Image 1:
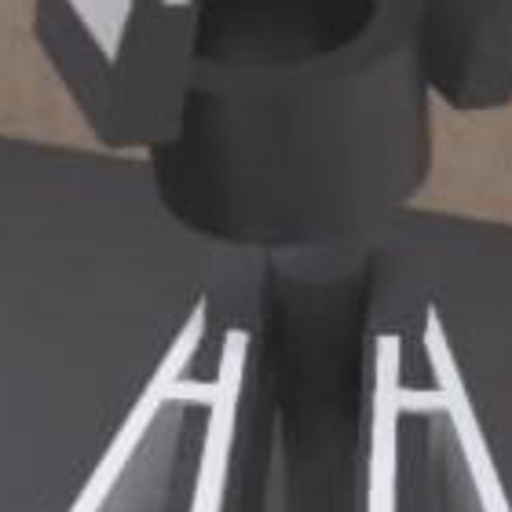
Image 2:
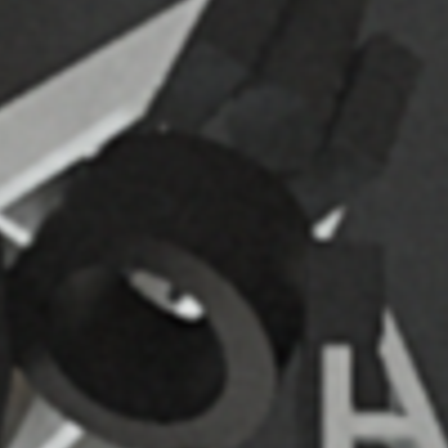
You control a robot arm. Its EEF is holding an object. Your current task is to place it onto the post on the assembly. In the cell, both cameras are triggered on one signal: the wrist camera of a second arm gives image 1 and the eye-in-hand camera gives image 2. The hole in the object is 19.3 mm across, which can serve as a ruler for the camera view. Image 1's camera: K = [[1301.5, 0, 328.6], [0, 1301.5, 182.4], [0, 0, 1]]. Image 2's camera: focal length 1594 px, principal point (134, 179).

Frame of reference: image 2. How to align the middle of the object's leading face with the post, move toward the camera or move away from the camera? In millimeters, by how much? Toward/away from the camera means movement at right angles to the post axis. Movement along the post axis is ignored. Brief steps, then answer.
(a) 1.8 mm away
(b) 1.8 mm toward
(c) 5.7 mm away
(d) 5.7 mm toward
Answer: Image 2: leading end at (191, 244), post at (274, 129)
Image 1: leading end at (294, 161), post at (319, 253)
Let g be the gap along the axis, d the offset away from image 2's camera, and s the offset to the right in image 2
s ≈ -3.6 mm
In image 2 it looks 14.1 mm out along the axis: 0.58 g + 0.82 d + 0.01 s = 14.1
In image 1 it looks 9.4 mm out along the axis: 0.81 g - 0.58 d + 0.12 s = 9.4
Solving: g = 16.3 mm, d = 5.7 mm
=> d
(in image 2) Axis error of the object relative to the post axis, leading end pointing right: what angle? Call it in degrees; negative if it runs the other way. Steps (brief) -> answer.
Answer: Leading end at (191, 244)
10 mm back along its center line: (158, 303)
If it were straight, that would be at (166, 305)
The difference has a component of 8.9 px left
At about 10.17 px/mm, that's 8.9 / 10.17 = 0.9 mm
Its tail end leans asin(0.9 / 10) = 5° that way, so its leading end points right
=> 5
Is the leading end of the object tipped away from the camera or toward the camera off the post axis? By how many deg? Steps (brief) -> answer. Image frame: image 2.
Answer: Leading end at (191, 244)
10 mm back along its center line: (158, 303)
If it were straight, that would be at (166, 305)
The difference has a component of 2.1 px away from the camera
At about 7.52 px/mm, that's 2.1 / 7.52 = 0.3 mm
Its tail end leans asin(0.3 / 10) = 2° that way, so its leading end points toward the camera
=> Toward, 2 deg
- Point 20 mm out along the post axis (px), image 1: (316, 97)
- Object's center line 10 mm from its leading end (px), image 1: (282, 76)
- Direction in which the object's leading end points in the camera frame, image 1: [0.10, 0.81, 0.58]
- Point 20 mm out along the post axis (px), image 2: (232, 238)
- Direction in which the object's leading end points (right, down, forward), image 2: [0.36, -0.55, 0.75]
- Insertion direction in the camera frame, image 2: [0.27, -0.56, 0.78]
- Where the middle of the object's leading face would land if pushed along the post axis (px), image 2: (227, 157)
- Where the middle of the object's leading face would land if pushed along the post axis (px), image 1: (298, 288)
